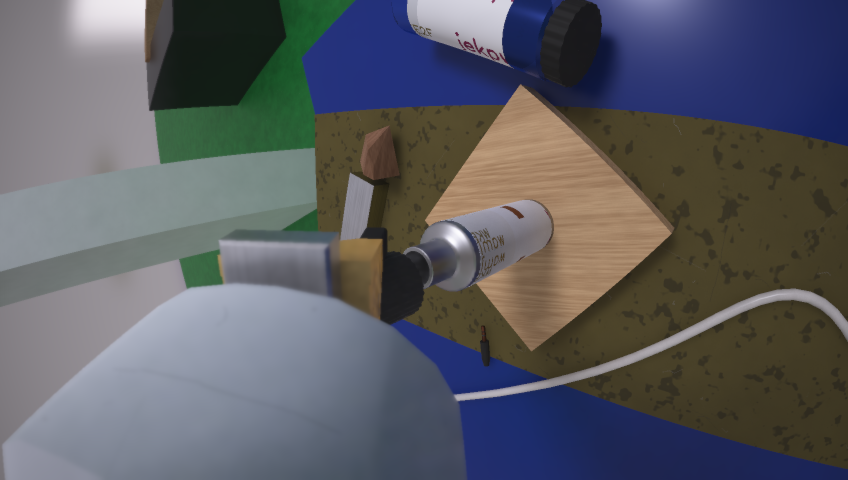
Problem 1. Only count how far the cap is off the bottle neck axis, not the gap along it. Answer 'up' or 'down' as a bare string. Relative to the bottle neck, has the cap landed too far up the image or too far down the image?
down
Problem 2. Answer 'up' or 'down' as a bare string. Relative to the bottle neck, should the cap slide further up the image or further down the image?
up
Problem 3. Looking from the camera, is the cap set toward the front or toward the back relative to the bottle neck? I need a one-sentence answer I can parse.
It is set toward the front.
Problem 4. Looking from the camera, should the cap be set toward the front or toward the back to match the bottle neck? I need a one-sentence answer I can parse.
It should be set toward the back.
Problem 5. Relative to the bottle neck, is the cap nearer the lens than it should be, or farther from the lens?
Nearer
